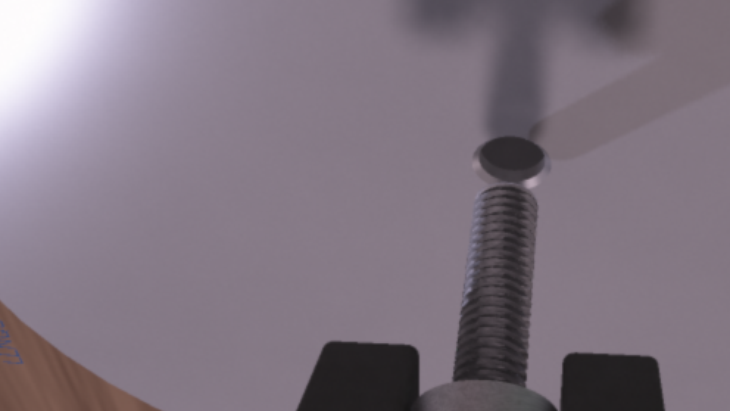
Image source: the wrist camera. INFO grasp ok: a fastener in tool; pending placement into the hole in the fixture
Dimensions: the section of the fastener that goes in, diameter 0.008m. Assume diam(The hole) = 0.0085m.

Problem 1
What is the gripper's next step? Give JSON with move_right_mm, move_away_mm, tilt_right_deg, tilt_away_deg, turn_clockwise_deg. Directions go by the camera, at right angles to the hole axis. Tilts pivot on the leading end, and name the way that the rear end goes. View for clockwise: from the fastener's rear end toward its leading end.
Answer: {"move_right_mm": 0.2, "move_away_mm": 0.0, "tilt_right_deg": 0, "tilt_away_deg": 0, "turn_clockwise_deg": 0}
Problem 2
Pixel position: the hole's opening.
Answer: (511, 164)
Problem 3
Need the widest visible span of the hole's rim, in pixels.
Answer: 67 px
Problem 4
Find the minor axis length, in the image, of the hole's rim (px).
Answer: 45 px
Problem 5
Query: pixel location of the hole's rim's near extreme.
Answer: (513, 141)
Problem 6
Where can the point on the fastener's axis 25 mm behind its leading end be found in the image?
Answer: (489, 384)
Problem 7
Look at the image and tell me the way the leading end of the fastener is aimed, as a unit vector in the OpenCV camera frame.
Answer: [0.02, -0.71, 0.71]
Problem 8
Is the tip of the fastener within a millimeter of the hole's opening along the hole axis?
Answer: no
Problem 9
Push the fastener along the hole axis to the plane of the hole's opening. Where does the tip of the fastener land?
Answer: (509, 164)
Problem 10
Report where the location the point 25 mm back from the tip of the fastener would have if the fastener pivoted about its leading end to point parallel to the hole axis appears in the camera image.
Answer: (489, 384)
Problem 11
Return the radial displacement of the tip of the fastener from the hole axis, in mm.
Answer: 0.2 mm
